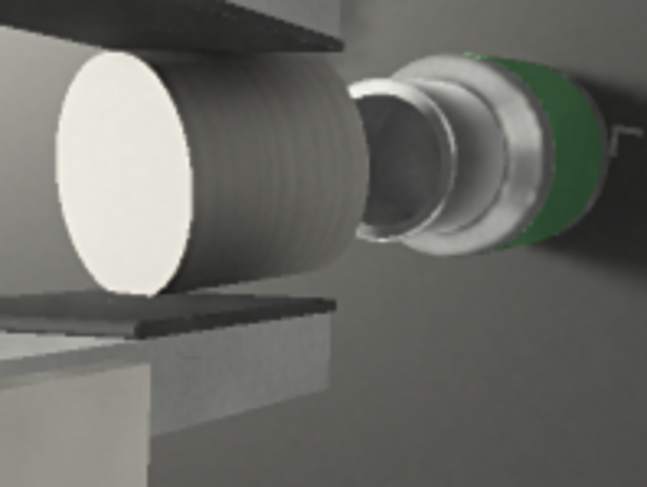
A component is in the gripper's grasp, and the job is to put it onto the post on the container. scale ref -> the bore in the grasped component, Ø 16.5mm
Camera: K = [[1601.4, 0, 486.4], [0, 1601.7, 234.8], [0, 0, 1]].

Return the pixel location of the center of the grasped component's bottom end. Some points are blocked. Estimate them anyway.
x=297, y=159

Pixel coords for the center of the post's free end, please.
x=379, y=160

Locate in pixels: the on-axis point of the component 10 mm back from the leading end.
x=204, y=168

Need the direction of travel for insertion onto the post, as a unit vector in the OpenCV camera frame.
[0.34, -0.07, 0.94]

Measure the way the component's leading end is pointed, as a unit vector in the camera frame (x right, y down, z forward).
[0.71, -0.11, 0.69]

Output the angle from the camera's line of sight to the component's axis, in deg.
52°

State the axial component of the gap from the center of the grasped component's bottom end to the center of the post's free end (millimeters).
11.6 mm

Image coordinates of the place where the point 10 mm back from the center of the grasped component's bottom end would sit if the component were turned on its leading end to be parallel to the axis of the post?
x=243, y=162

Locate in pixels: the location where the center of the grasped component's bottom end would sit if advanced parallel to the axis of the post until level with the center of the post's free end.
x=351, y=156

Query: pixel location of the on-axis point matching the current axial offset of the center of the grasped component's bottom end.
x=326, y=163

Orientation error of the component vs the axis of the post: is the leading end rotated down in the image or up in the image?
Up

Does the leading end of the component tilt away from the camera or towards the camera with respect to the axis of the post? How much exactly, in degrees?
Towards, 26°

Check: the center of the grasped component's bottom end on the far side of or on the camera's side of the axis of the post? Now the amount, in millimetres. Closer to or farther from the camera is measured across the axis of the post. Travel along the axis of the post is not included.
Far side, 2.9 mm

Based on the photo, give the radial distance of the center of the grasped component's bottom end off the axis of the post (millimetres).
2.9 mm
